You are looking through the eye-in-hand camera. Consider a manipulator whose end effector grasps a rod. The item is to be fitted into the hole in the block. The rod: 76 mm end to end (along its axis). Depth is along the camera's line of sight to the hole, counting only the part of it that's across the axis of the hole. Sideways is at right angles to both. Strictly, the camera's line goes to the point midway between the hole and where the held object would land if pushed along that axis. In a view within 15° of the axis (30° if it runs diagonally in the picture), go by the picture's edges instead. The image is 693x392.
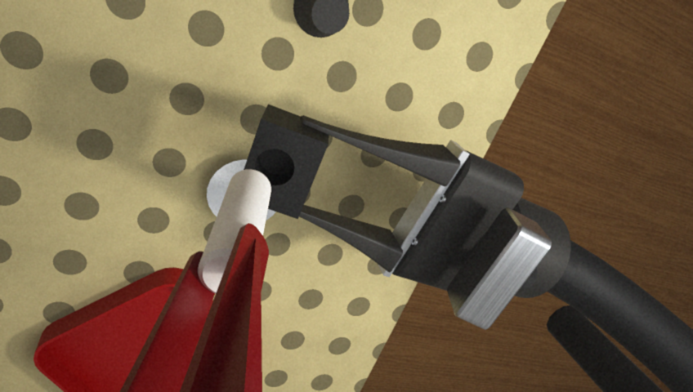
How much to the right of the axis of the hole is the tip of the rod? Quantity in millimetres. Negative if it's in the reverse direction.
-9
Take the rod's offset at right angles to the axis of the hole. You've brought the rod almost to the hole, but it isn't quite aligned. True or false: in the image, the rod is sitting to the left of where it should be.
True
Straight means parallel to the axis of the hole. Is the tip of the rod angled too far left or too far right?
Too far left
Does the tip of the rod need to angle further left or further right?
Further right
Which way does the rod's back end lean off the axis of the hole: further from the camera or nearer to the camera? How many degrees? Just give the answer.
0°
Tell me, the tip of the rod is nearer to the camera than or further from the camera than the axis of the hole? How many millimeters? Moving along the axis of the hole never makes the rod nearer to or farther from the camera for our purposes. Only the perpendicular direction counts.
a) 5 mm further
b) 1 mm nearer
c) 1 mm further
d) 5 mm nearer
a
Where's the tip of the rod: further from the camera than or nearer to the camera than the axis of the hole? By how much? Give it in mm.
Further, 5 mm
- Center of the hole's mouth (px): (274, 167)
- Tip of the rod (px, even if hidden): (250, 186)
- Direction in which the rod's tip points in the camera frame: [-0.05, -0.44, 0.90]
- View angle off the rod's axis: 26°
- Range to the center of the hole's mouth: 27.0 cm
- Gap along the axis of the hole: 23 mm
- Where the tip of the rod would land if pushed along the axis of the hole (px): (257, 169)
